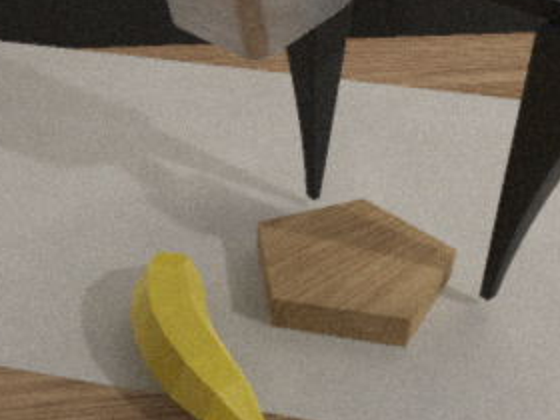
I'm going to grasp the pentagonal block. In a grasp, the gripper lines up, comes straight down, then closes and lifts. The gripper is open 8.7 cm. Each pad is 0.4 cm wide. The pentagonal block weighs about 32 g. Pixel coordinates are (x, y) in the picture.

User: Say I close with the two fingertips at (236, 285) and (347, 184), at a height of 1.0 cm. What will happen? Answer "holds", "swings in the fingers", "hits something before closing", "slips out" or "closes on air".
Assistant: slips out
